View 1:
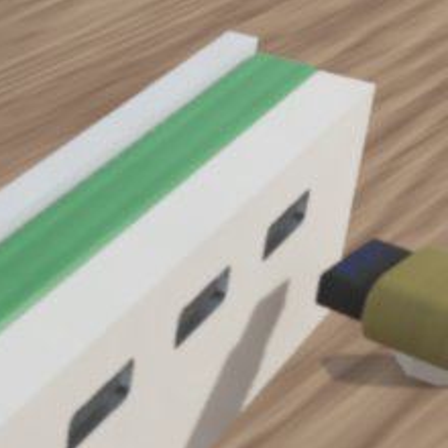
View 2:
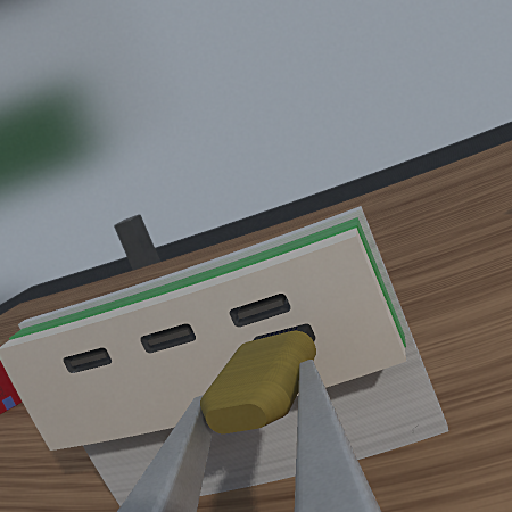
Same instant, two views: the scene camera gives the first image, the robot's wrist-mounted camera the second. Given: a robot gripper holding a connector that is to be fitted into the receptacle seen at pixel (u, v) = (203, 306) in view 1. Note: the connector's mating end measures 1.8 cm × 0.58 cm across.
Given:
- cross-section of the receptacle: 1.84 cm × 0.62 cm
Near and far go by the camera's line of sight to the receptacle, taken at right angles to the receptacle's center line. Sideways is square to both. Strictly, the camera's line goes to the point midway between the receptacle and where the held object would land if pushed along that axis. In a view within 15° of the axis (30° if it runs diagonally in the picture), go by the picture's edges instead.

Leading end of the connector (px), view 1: (344, 270)
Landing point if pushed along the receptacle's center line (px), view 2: (288, 326)
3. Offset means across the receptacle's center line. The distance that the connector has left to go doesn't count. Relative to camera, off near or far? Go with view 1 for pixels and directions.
Far
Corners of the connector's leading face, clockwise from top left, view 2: (253, 336), (309, 322), (317, 339), (260, 353)
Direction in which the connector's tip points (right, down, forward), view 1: [-0.72, -0.33, 0.61]
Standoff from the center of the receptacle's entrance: 8.3 mm
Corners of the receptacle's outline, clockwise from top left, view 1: (178, 312), (232, 261), (225, 299), (172, 353)
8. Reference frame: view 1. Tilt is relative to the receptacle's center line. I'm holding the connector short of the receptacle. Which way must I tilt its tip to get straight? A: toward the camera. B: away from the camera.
A
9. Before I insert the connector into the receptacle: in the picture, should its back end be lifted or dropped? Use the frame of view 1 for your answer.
Lifted
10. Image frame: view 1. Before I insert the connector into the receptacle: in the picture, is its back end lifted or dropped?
Dropped
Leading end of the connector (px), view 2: (284, 338)
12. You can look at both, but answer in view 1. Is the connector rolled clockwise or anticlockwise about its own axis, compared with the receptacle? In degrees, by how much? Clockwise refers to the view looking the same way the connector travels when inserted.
0 degrees
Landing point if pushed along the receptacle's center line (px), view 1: (292, 254)
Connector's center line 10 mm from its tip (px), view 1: (406, 293)
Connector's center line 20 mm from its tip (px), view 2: (263, 373)
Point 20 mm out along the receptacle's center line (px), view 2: (146, 367)
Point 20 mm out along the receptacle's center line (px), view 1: (345, 352)
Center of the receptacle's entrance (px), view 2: (167, 338)
